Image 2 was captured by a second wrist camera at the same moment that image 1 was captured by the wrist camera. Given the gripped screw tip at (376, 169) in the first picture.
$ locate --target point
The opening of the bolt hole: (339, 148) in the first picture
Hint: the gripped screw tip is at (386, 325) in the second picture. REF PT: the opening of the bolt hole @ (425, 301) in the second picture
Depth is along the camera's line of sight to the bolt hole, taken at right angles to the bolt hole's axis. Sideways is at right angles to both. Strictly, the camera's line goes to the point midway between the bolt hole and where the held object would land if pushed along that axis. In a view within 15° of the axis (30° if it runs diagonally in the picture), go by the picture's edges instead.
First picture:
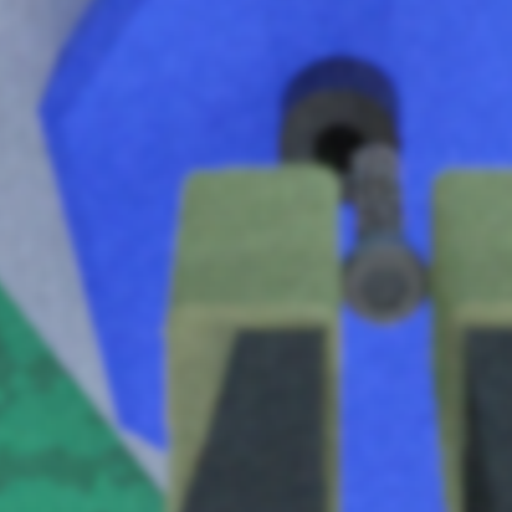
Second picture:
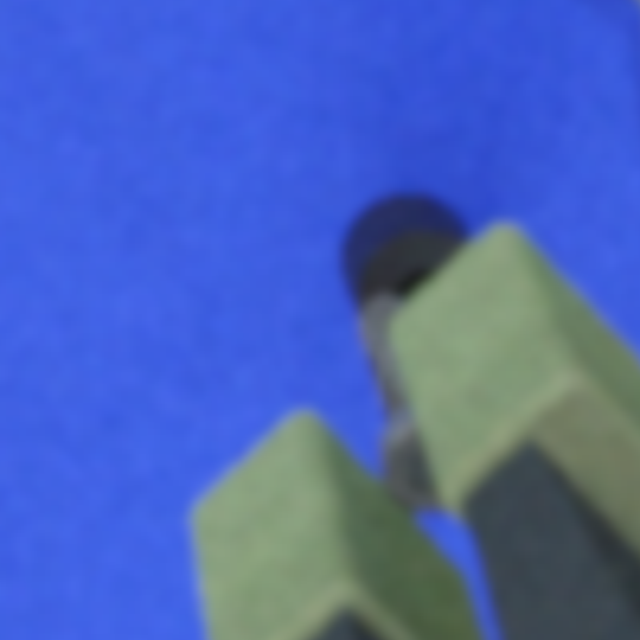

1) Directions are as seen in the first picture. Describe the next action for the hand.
Shift the gripped screw 2.1 mm to the left and 0.8 mm nearer to the camera. Then slide it straight in.

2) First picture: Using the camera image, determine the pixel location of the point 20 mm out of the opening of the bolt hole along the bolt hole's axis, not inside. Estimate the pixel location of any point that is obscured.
(334, 281)

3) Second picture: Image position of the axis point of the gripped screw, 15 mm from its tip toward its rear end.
(423, 443)

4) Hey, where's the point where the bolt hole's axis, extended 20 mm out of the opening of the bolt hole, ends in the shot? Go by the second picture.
(487, 451)

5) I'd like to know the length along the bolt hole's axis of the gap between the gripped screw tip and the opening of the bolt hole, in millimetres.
1.1 mm

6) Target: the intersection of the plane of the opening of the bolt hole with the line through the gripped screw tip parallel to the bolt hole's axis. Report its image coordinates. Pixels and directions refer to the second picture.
(383, 318)

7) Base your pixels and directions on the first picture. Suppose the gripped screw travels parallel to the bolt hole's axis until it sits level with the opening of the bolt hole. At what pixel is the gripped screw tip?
(376, 162)

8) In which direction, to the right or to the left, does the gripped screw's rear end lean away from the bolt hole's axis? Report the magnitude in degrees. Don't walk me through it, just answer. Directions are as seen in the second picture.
Left, 1.1 deg
